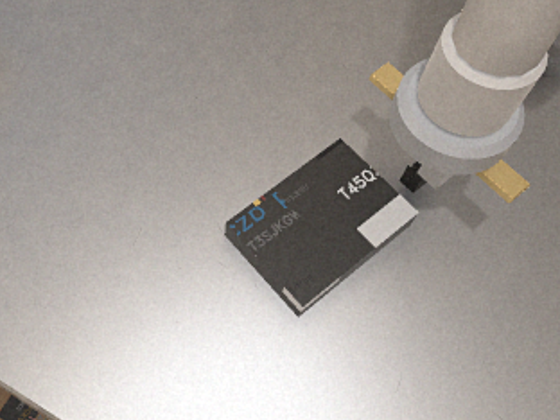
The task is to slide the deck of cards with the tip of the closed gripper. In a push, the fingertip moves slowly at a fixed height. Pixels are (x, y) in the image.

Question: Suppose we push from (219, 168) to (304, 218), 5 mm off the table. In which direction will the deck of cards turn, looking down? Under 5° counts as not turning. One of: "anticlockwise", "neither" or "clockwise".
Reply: neither
